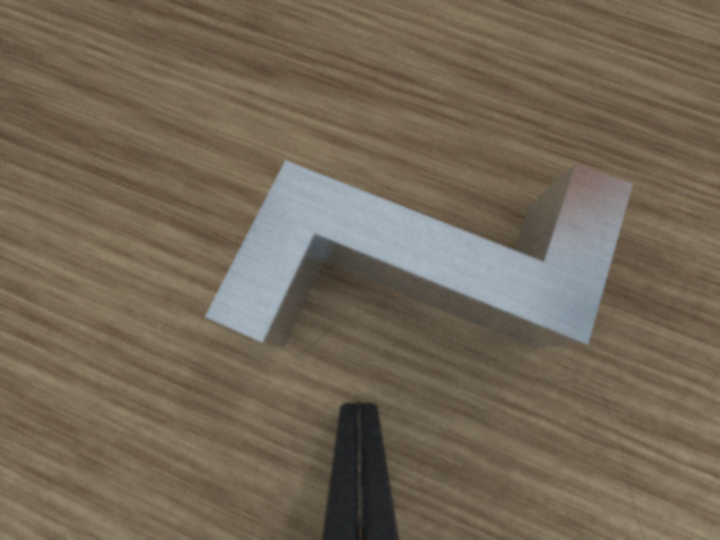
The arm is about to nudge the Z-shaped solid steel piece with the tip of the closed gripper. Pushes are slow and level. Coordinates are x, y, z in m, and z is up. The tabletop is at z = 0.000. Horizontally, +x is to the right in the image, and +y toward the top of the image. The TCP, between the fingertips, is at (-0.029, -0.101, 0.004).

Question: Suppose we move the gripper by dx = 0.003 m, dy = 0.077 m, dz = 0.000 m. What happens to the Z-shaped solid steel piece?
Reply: It slides, and turns clockwise by about 30° (seen from above).

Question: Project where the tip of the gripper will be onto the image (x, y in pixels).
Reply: (367, 175)

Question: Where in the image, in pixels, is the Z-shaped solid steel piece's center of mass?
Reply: (419, 261)
